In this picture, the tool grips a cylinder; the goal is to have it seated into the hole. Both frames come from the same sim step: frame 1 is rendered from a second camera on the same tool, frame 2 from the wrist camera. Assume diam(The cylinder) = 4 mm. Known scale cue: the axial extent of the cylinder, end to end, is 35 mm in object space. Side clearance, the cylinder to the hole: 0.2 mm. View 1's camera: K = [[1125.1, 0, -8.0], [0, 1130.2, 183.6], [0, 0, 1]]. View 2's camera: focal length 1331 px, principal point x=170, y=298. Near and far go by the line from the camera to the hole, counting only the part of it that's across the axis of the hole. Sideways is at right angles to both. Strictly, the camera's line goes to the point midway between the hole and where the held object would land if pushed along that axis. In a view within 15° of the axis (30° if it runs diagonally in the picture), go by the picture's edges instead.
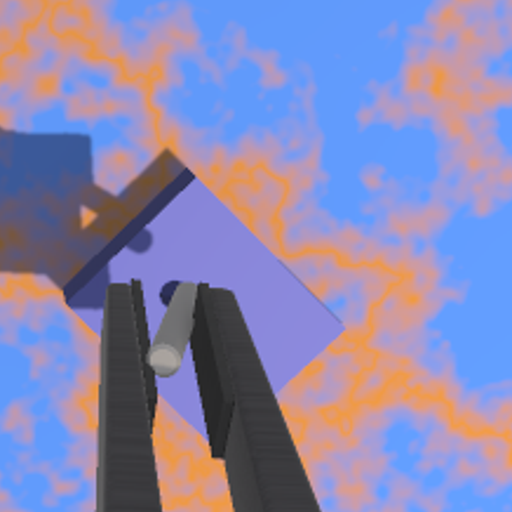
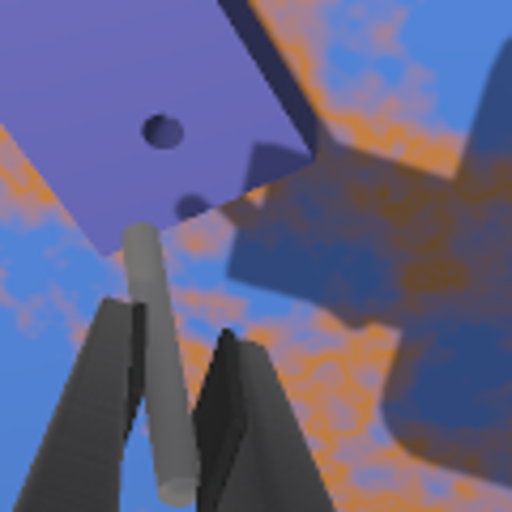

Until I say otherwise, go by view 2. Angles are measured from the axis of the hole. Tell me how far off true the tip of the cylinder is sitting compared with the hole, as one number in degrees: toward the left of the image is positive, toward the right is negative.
14°
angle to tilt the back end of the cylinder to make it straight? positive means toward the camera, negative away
+3°
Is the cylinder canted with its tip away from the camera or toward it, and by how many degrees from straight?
Tip toward the camera, 3°
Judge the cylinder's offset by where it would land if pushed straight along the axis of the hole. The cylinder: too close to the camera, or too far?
Too far
